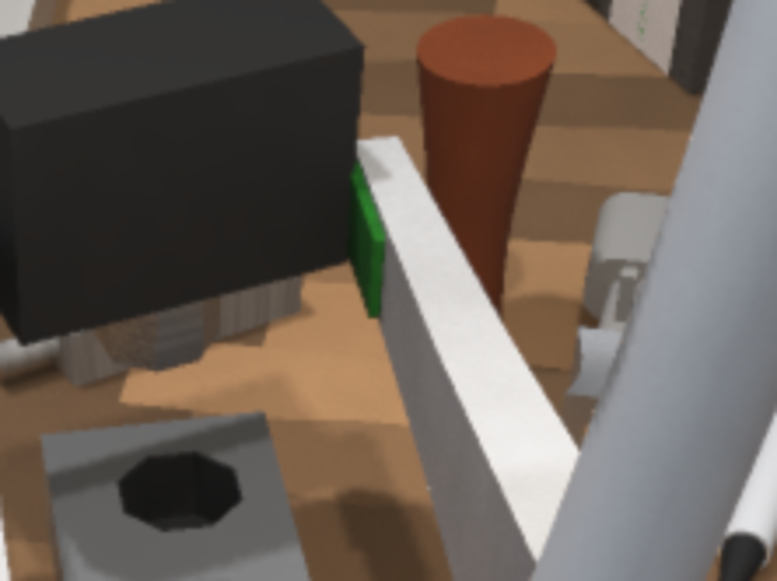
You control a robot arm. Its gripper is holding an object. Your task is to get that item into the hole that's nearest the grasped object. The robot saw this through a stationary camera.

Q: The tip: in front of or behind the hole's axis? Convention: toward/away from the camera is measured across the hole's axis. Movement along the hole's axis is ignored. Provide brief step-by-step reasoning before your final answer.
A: Tip at [156, 336], hole at [179, 490]
Gap along the axis ≈ 25.7 mm
Pushed straight in, it lands at [158, 459]
Its miss has a component of 31.5 px away from the viewer
Scale that way ≈ 3.7 px/mm
Offset = 31.5 / 3.7 = 8.5 mm
So: Behind
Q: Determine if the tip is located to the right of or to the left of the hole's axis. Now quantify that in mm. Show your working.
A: Tip at [156, 336], hole at [179, 490]
Gap along the axis ≈ 25.7 mm
Pushed straight in, it lands at [158, 459]
Its miss has a component of 20.5 px to the left
Scale that way ≈ 5.83 px/mm
Offset = 20.5 / 5.83 = 3.5 mm
So: 3.5 mm left
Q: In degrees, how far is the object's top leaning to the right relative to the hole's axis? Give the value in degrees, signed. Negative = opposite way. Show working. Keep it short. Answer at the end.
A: Tip at [156, 336]
50 mm back along its center line: [157, 56]
If it were straight, that would be at [151, 56]
The difference has a component of 6.3 px to the right
At about 6.73 px/mm, that's 6.3 / 6.73 = 0.9 mm
Its top leans asin(0.9 / 50) = 1° that way, so its tip points to the left
So: 1
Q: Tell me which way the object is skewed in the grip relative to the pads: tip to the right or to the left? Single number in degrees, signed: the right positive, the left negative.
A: -1
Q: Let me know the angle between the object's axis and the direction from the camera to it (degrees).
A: 54
